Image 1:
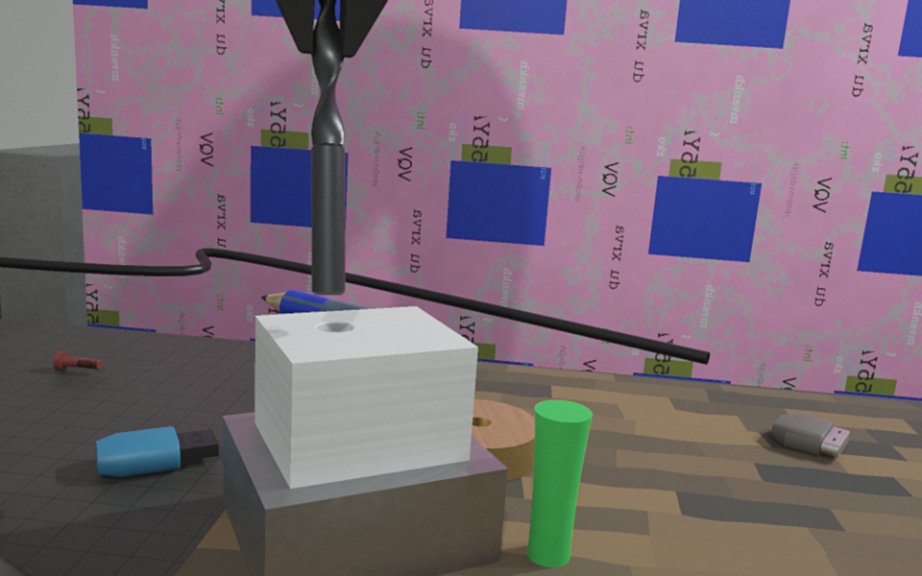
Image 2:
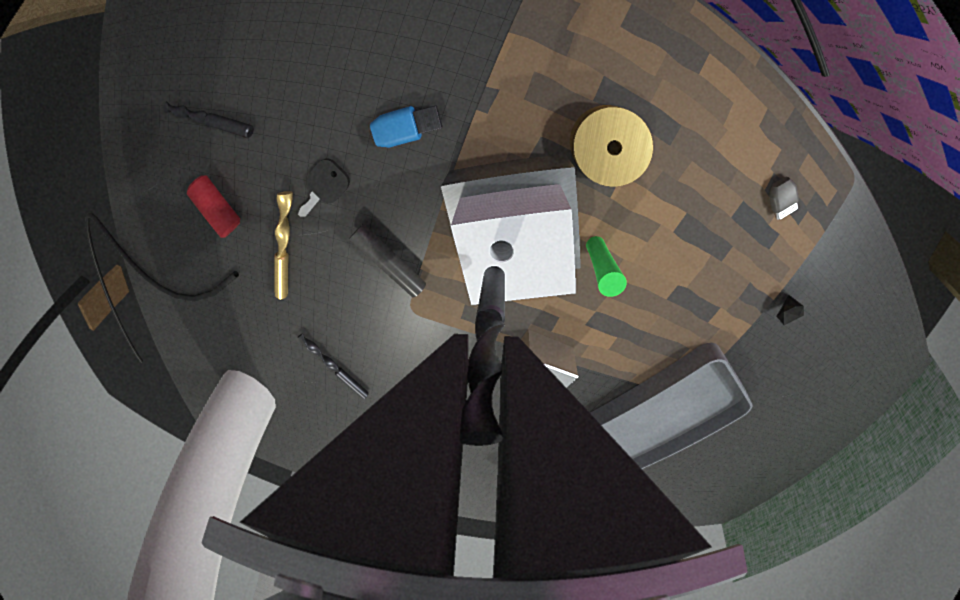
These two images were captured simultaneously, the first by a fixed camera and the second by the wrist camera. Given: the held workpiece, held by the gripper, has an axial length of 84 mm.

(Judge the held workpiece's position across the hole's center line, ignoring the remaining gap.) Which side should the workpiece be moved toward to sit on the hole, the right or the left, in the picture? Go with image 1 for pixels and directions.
right

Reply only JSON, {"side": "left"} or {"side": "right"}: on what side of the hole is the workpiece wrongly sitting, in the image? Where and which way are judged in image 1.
{"side": "left"}

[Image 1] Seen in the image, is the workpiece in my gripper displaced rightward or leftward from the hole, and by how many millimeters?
Leftward, 1.8 mm

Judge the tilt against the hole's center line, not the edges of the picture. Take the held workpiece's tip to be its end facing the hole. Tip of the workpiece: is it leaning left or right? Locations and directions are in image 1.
Right.

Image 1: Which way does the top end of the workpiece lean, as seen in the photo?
Left

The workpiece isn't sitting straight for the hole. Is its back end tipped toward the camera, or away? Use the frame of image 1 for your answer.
Away

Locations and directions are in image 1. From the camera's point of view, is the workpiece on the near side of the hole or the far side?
The near side.
